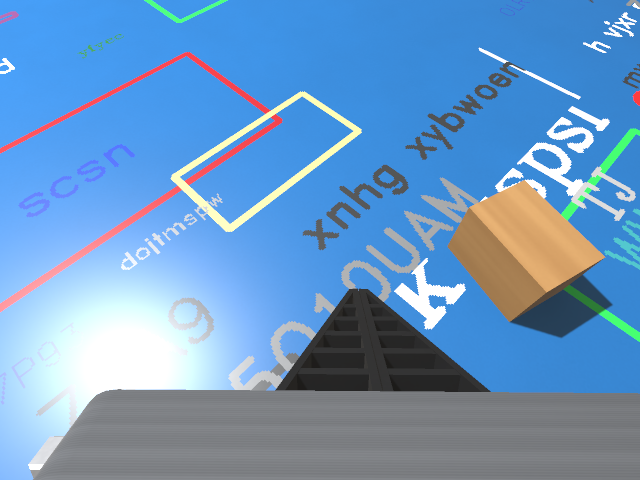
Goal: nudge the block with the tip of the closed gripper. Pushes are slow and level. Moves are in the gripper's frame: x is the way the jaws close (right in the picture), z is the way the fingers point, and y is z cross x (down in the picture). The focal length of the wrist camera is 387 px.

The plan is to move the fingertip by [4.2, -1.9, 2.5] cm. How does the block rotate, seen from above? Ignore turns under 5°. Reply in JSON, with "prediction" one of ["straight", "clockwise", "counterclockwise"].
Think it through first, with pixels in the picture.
The push goes from [357, 308] to [487, 215].
In the picture, it goes mostly right.
The center of mass is at [516, 251]. Projected to the push's height, it's at [519, 247].
The push's line passes above the center of mass.
Pushing right, above the center of mass, turns it clockwise.
Answer: {"prediction": "clockwise"}
